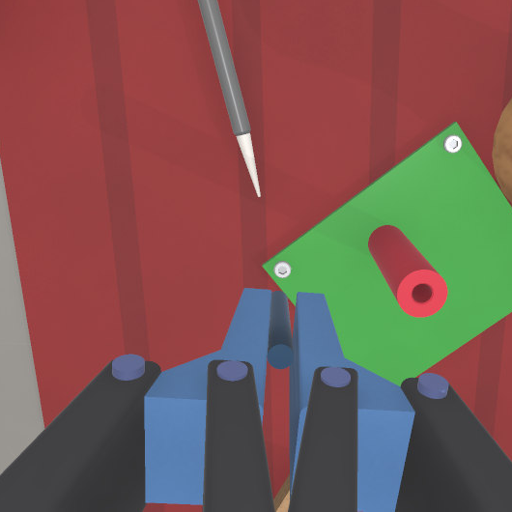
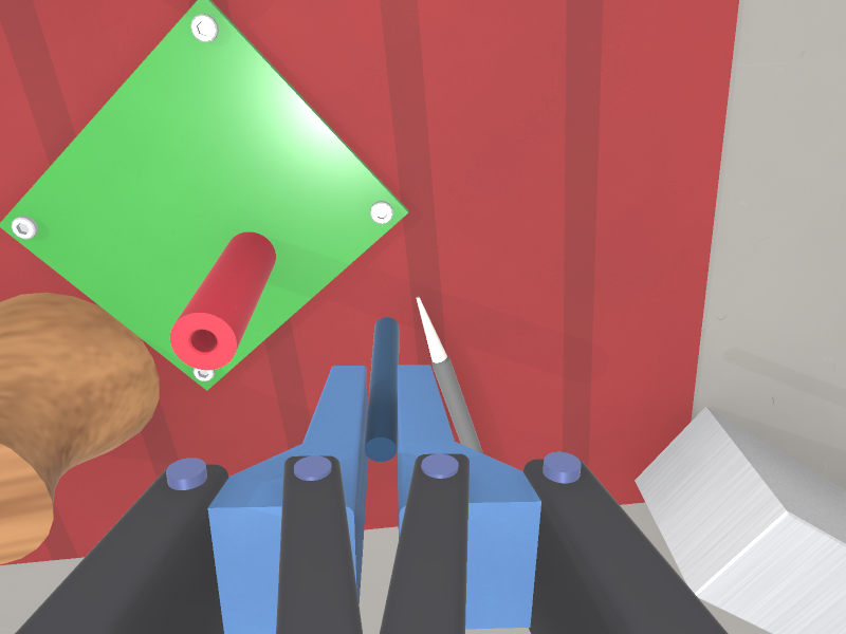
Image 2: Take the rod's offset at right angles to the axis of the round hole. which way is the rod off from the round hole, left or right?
right

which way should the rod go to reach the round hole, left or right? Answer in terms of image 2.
left

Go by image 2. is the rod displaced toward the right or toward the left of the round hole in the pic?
toward the right

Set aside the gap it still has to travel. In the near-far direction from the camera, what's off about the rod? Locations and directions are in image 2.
It's too near the camera.

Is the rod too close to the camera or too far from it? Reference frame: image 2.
Too close

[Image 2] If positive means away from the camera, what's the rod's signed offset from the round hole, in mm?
-16.4 mm

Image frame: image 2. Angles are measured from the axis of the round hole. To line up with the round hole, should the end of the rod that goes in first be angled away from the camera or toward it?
away

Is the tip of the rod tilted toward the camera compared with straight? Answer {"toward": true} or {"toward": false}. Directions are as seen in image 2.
{"toward": true}

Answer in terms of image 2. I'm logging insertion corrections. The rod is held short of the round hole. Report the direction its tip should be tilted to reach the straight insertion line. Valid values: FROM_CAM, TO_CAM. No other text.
FROM_CAM
